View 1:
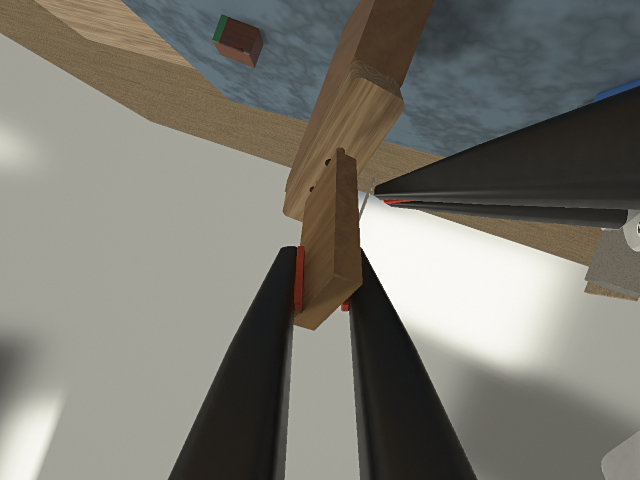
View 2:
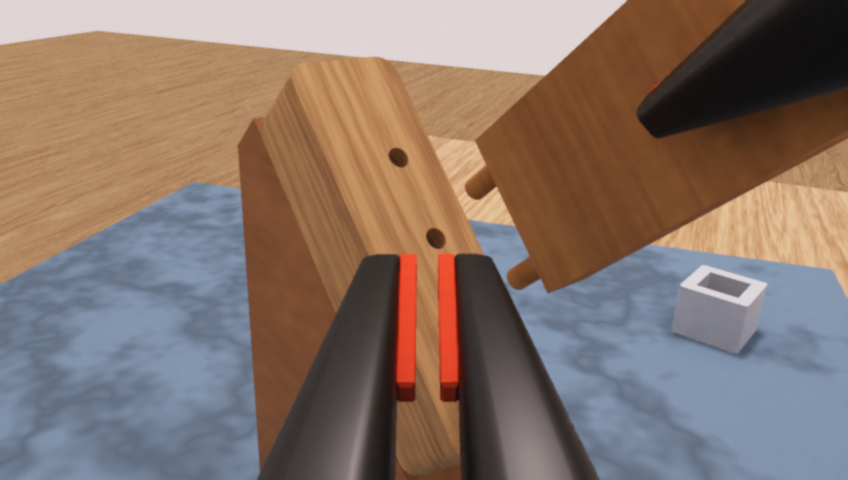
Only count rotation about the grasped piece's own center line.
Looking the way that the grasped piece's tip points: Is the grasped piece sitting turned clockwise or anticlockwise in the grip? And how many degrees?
27° clockwise

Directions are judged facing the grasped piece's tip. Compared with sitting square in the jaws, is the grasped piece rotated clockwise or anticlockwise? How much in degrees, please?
27° anticlockwise

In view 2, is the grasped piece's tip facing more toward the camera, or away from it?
Away

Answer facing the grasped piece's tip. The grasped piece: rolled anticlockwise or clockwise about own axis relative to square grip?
Anticlockwise

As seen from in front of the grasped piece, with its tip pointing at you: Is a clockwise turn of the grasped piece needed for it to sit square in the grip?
Yes
